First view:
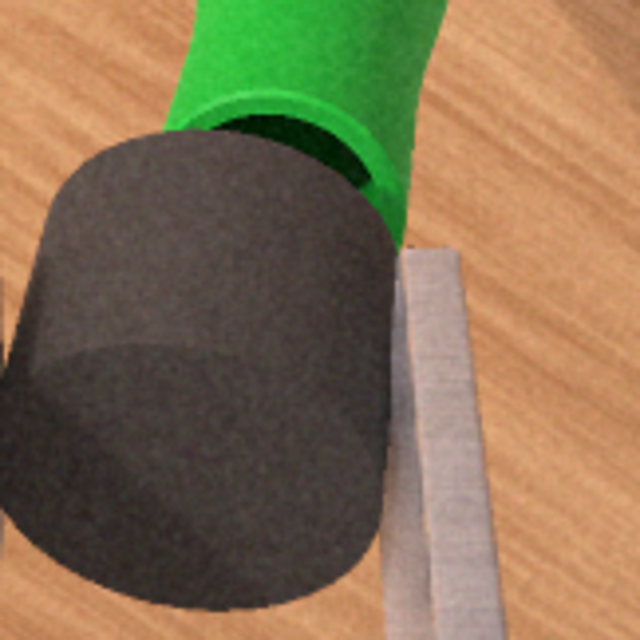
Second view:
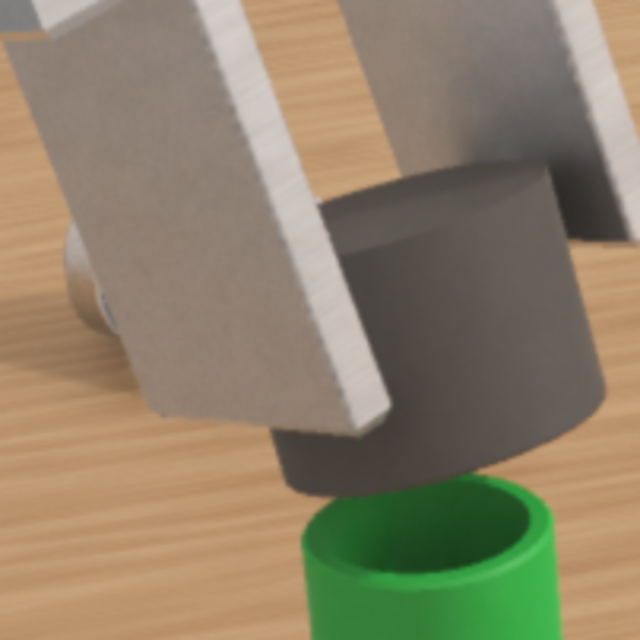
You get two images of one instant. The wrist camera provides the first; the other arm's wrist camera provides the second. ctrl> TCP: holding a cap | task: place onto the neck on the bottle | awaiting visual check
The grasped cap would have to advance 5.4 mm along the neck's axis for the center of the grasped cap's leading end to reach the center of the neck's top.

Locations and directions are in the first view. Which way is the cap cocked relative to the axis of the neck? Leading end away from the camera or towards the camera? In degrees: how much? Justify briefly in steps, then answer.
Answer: If it were straight, the cap would be seen about 34° from end-on
It's seen about 49° from end-on
Its rear end leans 49 - 34 = 15° away from the camera, so its leading end points towards the camera
Answer: towards, 15°
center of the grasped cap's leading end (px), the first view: (221, 259)
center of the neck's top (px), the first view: (274, 212)
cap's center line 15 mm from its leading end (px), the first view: (184, 469)
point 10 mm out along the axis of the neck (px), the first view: (254, 303)
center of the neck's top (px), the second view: (427, 525)
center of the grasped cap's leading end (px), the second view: (446, 438)
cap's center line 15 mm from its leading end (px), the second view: (386, 225)
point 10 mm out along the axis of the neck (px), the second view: (414, 390)
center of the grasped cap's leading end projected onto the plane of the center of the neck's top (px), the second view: (452, 510)
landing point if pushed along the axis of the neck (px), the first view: (233, 211)

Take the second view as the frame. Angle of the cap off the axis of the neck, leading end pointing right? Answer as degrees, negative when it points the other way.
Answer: 10

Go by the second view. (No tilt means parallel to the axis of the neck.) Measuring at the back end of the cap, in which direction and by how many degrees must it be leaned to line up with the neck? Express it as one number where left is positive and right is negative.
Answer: -10°

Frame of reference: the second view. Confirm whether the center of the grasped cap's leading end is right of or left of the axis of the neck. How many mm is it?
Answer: right, 1.8 mm

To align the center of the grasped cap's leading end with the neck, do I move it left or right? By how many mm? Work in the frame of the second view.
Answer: left, 1.8 mm
